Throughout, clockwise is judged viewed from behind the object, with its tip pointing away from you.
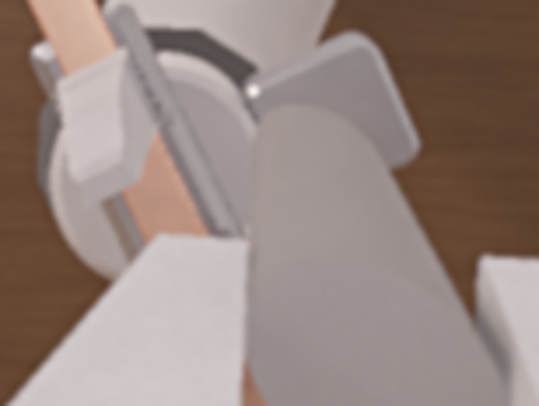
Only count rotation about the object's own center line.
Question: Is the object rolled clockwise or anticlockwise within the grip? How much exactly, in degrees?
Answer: 30° clockwise
